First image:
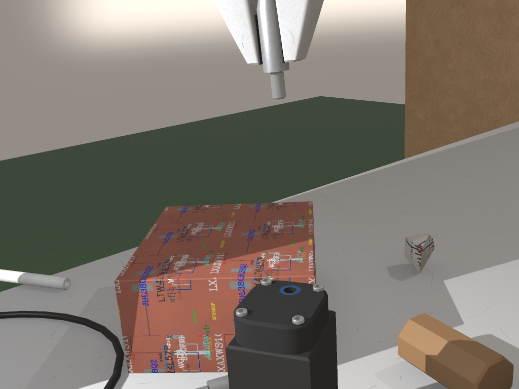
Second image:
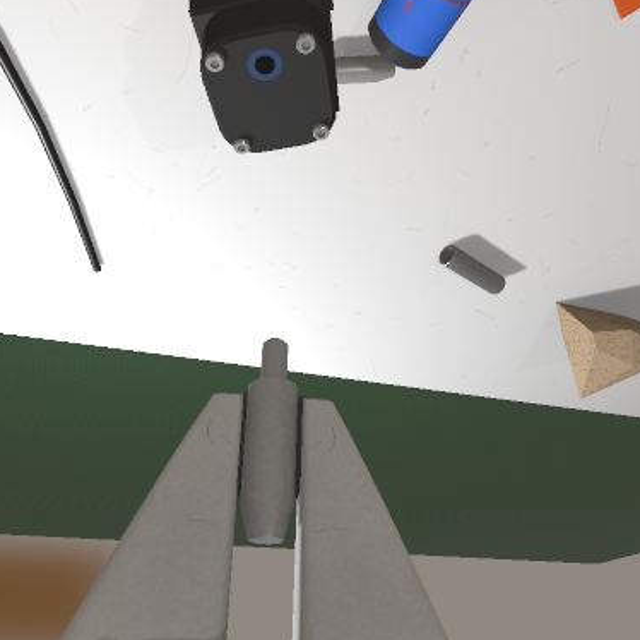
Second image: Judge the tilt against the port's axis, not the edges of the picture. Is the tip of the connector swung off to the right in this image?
Yes.
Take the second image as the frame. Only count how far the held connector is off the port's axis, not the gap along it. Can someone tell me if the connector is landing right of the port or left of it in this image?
It's landing right of it.
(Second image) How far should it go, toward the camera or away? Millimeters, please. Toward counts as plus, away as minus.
+1.9 mm
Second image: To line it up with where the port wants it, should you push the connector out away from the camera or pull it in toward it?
Pull in
